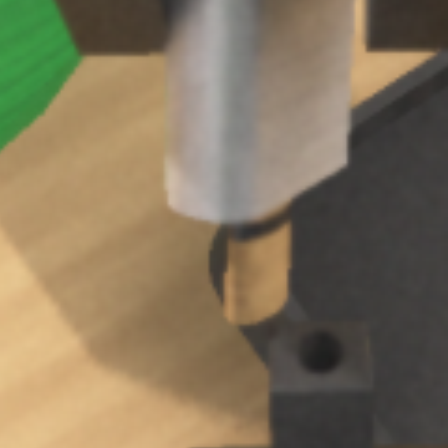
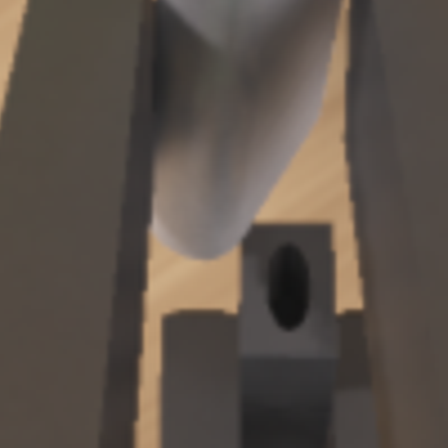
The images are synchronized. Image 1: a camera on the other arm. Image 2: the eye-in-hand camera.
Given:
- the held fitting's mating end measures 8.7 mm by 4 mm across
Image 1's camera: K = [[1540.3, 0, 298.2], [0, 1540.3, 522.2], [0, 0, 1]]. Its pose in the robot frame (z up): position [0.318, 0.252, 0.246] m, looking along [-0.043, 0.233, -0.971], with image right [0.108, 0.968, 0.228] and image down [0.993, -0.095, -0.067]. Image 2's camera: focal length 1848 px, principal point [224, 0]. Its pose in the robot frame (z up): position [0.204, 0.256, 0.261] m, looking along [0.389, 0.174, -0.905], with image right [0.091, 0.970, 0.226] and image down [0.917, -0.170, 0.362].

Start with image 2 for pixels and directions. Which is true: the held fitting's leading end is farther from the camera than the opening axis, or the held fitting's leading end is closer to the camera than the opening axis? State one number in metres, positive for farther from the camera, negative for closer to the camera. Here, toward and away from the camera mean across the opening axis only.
0.006
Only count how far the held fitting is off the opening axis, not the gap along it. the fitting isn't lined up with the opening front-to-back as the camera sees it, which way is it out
back, away from the camera
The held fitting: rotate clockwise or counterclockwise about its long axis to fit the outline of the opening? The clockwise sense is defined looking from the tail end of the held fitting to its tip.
counterclockwise
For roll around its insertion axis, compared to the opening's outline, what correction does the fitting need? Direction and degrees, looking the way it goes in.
Counterclockwise 30°
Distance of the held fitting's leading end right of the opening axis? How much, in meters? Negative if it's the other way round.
-0.006
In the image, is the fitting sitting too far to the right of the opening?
No
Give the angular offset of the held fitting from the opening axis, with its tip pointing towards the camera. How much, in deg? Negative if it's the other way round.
-1
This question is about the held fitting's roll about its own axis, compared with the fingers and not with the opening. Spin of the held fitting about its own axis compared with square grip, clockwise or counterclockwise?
clockwise
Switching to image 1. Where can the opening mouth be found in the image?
[320, 351]
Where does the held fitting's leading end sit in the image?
[257, 308]
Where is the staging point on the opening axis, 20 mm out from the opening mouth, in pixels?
[319, 131]
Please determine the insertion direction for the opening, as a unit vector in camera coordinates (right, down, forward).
[0.01, 0.85, 0.53]
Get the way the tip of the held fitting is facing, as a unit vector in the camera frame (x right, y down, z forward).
[-0.04, 0.84, 0.54]
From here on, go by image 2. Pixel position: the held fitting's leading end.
[228, 216]
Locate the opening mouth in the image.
[288, 286]
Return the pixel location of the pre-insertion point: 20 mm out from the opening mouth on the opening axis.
[295, 190]
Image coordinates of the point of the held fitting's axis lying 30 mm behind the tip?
[248, 62]
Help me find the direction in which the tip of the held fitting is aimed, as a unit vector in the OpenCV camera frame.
[-0.05, 0.52, 0.85]
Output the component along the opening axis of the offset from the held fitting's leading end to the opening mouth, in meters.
0.001 m
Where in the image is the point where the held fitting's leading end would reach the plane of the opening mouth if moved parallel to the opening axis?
[228, 222]
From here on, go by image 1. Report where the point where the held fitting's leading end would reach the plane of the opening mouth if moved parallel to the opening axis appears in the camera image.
[257, 321]
